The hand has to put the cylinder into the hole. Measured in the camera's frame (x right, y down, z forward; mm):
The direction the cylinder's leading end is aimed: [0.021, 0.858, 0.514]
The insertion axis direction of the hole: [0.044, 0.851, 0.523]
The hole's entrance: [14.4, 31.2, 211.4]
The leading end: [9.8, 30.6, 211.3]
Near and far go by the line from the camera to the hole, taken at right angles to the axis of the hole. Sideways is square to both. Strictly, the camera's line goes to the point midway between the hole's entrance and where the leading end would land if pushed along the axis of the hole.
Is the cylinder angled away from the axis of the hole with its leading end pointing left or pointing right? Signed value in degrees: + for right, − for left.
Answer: -1
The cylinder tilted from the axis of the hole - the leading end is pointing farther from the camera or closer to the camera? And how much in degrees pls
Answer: 1 degree closer
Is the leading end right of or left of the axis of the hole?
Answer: Left
